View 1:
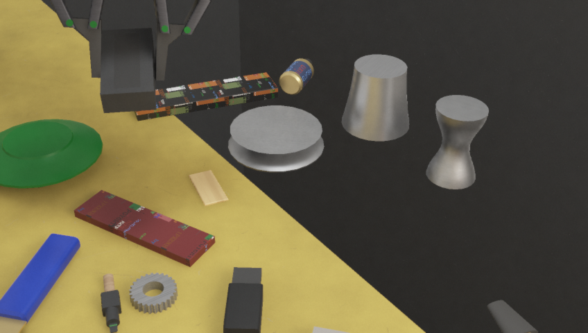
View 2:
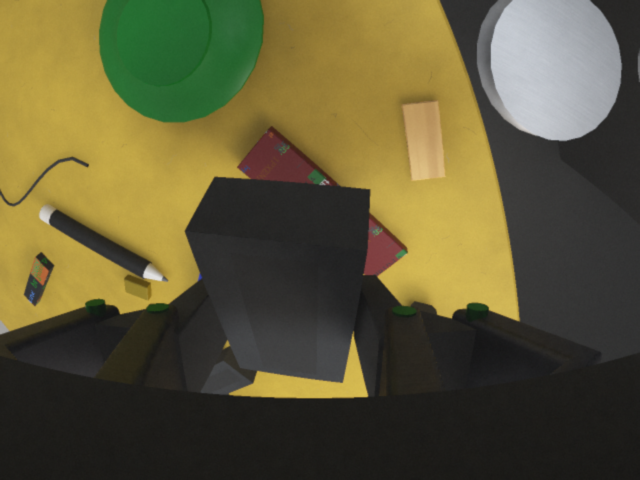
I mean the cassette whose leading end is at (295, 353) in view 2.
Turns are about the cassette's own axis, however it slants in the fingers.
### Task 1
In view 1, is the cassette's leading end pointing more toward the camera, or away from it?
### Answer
Toward

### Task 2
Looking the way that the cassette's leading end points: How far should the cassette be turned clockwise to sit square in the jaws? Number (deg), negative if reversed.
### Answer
-8
